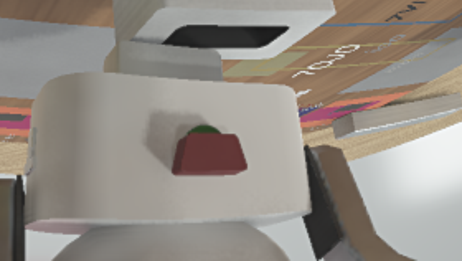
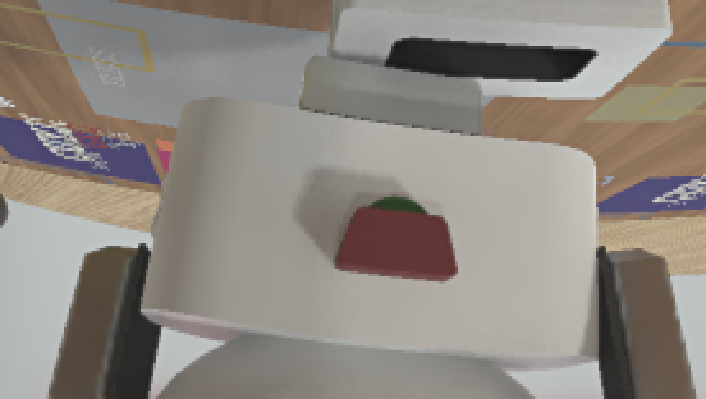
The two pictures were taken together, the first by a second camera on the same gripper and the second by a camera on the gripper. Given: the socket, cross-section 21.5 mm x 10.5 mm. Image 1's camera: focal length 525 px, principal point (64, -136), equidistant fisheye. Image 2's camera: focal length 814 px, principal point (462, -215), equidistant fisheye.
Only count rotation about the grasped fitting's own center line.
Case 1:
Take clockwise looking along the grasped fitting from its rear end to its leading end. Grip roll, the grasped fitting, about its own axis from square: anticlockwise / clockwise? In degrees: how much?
13 deg clockwise
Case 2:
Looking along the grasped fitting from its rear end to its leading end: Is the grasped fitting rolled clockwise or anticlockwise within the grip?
clockwise
